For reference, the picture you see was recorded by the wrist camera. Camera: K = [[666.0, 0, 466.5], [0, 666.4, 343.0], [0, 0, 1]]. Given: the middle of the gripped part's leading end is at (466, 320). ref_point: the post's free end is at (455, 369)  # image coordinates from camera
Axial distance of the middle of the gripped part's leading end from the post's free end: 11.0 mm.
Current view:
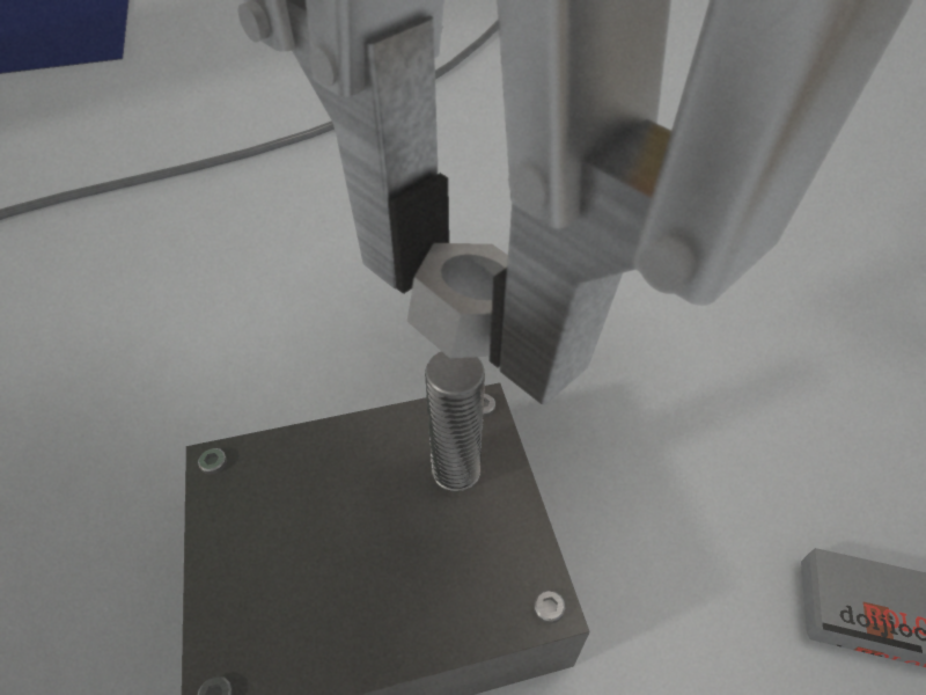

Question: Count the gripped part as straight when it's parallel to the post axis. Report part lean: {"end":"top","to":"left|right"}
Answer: {"end":"top","to":"right"}
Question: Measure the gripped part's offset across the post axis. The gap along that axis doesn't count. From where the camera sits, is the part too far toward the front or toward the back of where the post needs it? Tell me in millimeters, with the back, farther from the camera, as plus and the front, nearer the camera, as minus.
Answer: +1 mm
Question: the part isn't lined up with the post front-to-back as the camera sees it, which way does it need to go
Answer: forward, toward the camera
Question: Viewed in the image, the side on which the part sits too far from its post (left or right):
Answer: Right
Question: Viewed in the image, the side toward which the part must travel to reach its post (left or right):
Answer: Left
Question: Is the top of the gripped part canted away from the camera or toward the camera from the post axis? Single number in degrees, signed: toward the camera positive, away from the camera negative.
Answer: -7.1
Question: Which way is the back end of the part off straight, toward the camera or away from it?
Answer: Away from the camera, by 7.1°.
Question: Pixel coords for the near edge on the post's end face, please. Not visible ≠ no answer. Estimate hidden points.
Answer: (454, 393)
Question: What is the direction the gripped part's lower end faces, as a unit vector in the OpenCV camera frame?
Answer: [-0.19, 0.72, 0.66]
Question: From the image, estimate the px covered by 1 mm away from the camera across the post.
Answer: 4.8
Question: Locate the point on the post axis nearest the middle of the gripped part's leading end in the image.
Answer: (454, 324)
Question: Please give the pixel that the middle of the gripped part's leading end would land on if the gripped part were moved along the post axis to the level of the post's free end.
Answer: (465, 366)
